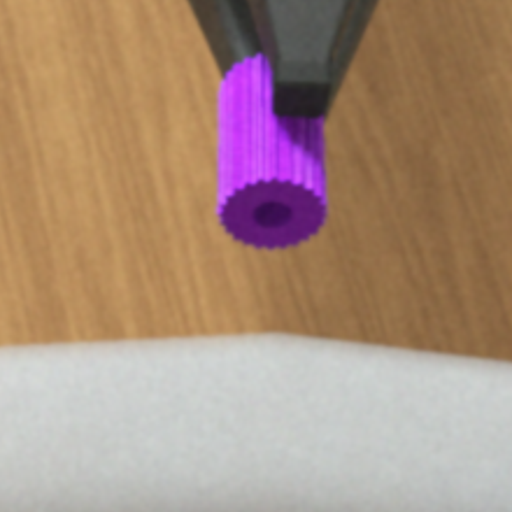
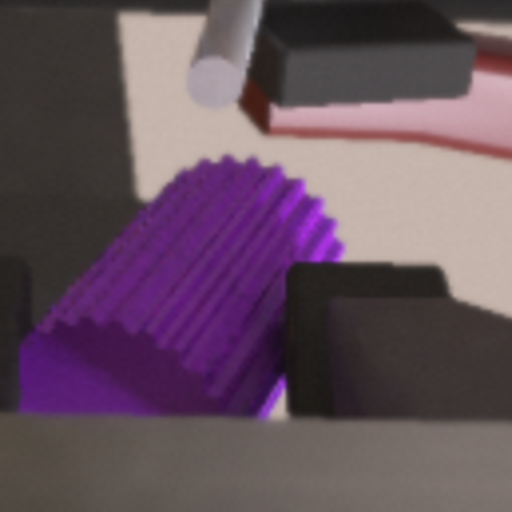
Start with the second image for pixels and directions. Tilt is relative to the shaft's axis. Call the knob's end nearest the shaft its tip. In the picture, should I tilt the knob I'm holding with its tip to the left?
Yes

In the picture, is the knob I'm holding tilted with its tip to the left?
No

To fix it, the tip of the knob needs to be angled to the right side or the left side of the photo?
It needs to be angled to the left side.

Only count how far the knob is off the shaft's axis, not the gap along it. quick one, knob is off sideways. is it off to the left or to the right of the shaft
to the right

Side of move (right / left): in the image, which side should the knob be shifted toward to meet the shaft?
Left

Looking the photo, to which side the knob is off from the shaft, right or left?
Right

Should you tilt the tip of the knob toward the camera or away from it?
away

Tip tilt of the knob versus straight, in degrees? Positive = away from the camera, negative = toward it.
-3°
